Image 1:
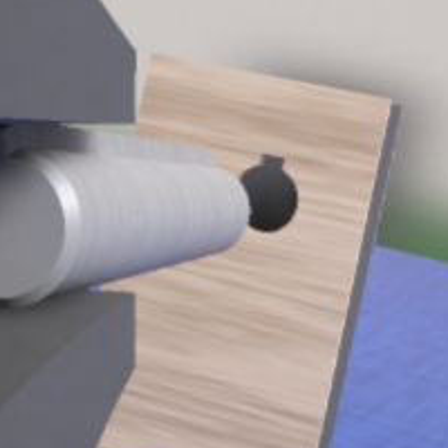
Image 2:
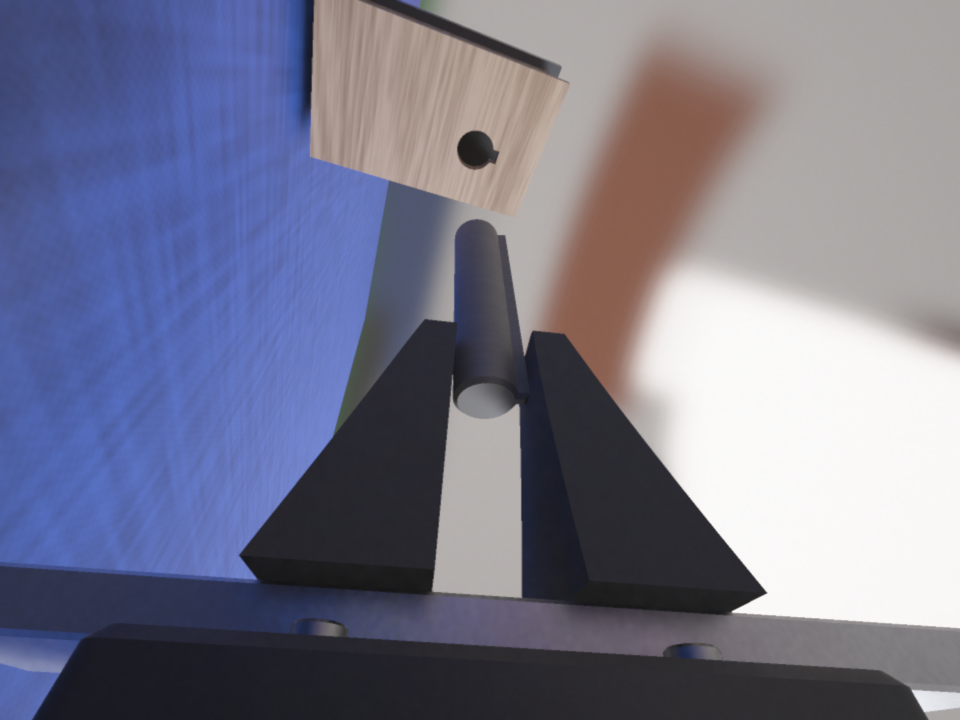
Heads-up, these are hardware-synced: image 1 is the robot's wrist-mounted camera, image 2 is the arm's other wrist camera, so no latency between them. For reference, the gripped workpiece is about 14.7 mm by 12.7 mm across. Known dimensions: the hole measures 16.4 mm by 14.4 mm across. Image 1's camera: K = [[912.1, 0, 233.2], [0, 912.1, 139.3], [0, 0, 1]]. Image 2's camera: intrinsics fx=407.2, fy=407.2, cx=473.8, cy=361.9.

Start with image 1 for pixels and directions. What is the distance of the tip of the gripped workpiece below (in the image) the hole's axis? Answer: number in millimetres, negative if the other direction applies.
+1.0
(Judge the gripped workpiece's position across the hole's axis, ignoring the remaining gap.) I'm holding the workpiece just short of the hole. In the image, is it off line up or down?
down
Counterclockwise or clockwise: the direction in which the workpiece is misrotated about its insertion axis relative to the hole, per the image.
counterclockwise
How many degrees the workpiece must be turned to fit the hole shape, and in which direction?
15.8° clockwise
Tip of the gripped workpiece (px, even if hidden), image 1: (207, 210)
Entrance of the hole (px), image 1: (264, 198)
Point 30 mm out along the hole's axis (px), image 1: (229, 200)
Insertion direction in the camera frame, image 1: [0.23, 0.05, 0.97]
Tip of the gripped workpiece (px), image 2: (476, 238)
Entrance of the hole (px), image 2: (475, 150)
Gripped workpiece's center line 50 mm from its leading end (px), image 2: (483, 359)
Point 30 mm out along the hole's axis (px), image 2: (477, 182)
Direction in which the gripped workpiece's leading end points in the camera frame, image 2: [-0.03, -0.72, 0.69]
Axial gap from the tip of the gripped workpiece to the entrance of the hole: 59.8 mm
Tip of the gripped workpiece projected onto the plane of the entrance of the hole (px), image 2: (471, 161)
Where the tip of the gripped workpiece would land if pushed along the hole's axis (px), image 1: (283, 203)
